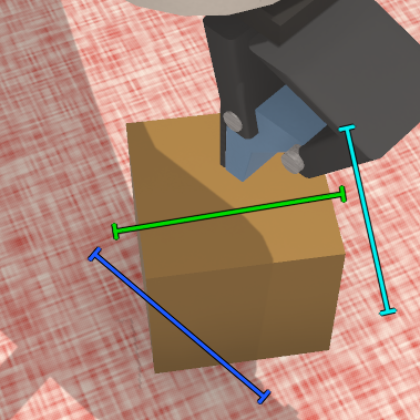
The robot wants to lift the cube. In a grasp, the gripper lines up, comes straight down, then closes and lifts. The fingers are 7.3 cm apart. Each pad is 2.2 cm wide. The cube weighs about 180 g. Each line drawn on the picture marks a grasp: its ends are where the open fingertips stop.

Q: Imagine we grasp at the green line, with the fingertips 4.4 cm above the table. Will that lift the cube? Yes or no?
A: Yes
